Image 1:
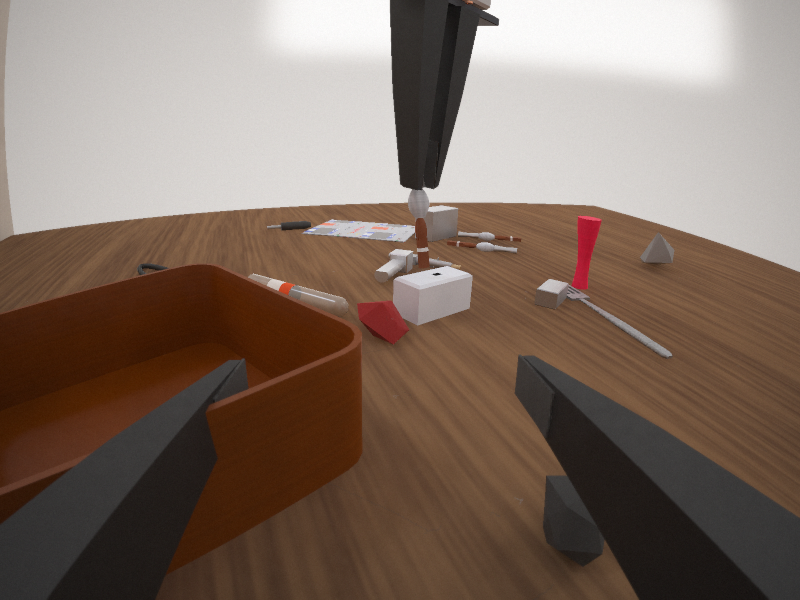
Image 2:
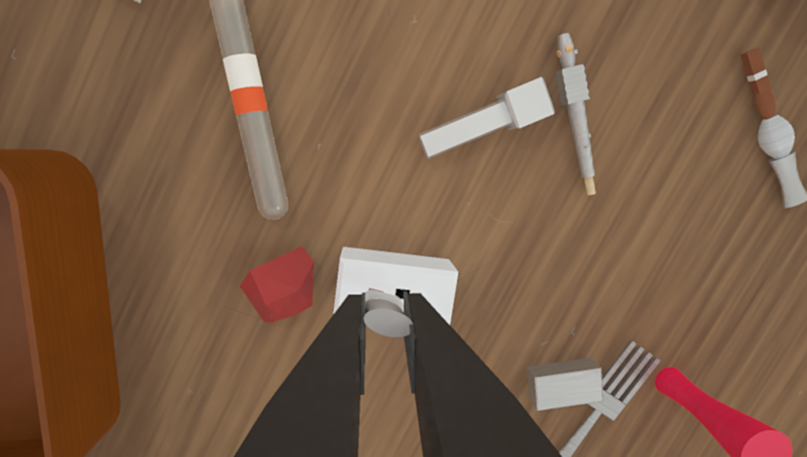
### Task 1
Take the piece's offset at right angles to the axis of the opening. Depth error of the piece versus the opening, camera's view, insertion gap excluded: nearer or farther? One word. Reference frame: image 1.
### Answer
nearer
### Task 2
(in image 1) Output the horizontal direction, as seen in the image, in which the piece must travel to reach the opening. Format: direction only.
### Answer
right
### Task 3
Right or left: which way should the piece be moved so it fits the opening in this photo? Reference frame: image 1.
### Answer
right
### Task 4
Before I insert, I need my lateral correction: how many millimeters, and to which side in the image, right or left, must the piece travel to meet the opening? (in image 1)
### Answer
8.5 mm, right
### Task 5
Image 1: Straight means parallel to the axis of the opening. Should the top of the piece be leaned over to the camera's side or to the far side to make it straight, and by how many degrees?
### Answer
To the camera's side, 9 degrees.
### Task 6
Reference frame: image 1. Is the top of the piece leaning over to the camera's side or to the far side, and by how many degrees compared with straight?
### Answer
To the far side, 9 degrees.
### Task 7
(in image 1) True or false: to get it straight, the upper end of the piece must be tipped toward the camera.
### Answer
True
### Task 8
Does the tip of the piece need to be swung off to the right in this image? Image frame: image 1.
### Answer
No.
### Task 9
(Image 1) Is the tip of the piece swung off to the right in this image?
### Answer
Yes.
